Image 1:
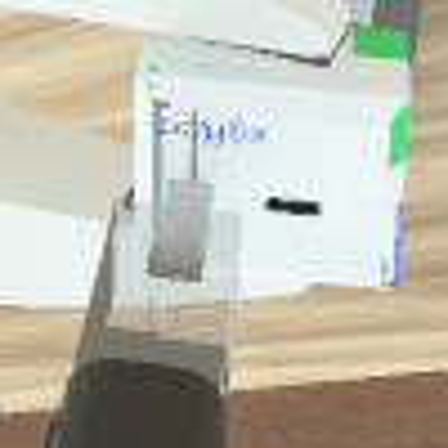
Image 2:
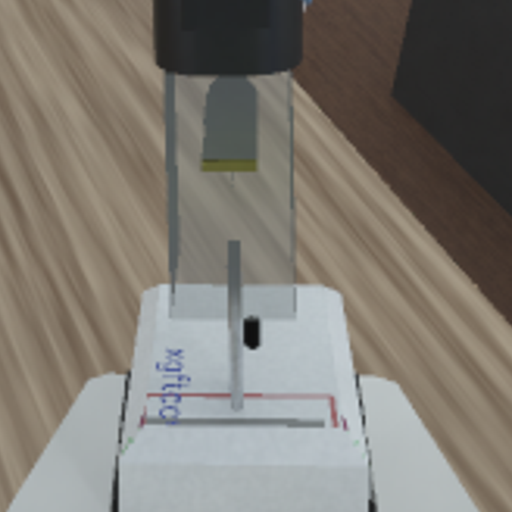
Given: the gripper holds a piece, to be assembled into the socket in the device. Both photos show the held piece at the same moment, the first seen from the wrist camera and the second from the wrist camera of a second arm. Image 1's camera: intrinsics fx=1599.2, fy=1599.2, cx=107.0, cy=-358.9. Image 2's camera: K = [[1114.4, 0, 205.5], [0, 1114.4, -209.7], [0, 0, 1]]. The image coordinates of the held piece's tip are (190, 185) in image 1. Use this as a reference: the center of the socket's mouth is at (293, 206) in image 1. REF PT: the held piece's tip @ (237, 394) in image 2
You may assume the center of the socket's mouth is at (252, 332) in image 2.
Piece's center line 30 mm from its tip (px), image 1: (154, 377)
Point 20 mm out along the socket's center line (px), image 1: (282, 333)
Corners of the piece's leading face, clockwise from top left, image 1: (165, 177), (215, 183), (215, 193), (164, 187)
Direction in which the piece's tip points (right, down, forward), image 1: [0.16, -0.26, 0.95]
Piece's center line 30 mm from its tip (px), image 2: (230, 114)
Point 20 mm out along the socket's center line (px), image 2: (252, 163)
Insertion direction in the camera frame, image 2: [0.01, 0.99, 0.12]
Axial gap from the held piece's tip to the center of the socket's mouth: 0 mm
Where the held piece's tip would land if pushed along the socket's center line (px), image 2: (237, 397)
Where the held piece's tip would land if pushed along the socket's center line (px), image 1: (190, 183)
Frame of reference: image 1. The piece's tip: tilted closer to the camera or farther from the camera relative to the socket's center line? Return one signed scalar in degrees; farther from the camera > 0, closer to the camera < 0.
+1.2
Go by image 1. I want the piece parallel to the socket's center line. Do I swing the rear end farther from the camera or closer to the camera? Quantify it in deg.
Farther, 1.2°
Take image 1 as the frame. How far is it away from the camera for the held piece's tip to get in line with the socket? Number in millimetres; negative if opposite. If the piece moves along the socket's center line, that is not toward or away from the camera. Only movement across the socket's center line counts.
+1
